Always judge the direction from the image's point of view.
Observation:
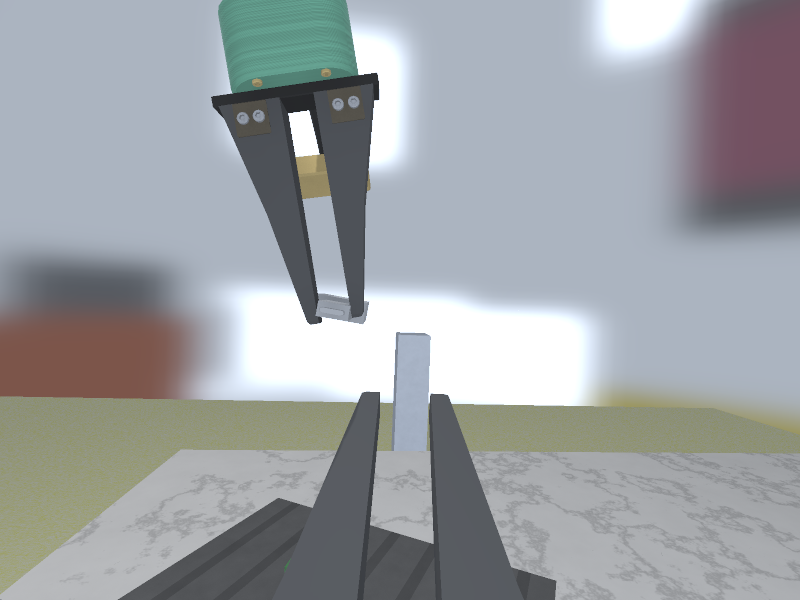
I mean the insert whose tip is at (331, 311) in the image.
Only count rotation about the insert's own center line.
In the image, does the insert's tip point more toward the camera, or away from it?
Toward

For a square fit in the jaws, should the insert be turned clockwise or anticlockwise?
Anticlockwise
